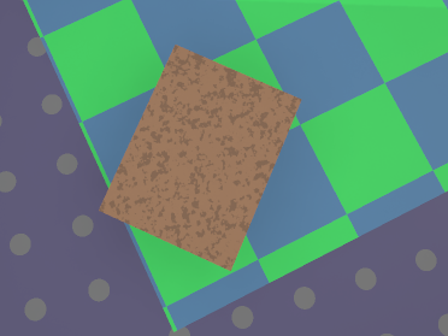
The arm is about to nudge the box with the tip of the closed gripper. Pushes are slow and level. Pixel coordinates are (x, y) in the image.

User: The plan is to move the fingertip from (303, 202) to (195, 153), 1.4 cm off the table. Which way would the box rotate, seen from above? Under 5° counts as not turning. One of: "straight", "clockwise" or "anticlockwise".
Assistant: straight
